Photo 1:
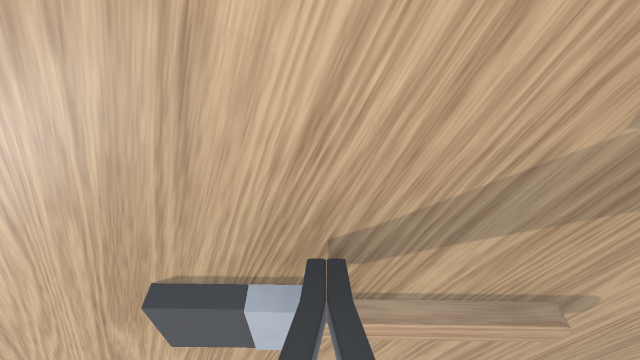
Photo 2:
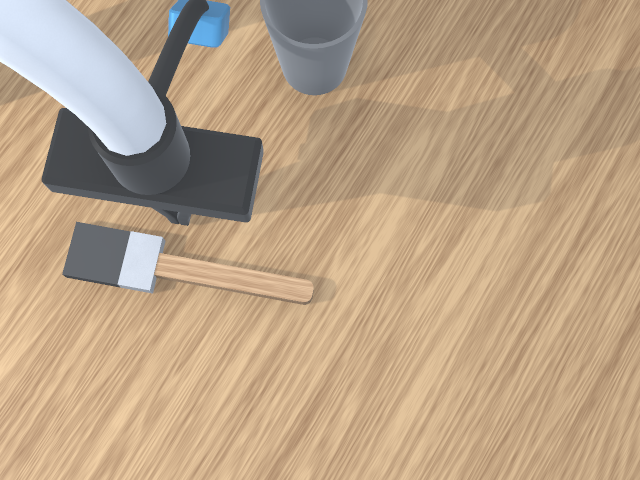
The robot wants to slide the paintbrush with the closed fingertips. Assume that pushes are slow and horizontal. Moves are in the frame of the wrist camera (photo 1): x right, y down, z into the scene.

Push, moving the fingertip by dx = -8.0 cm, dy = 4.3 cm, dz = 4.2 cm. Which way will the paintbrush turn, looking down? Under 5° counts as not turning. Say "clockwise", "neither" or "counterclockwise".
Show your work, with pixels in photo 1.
The push goes from [326, 271] to [173, 330].
In photo 1, it goes mostly left.
The center of mass is at [319, 319].
The push's line passes above the center of mass.
Pushing left, above the center of mass, turns it counterclockwise.
Answer: counterclockwise
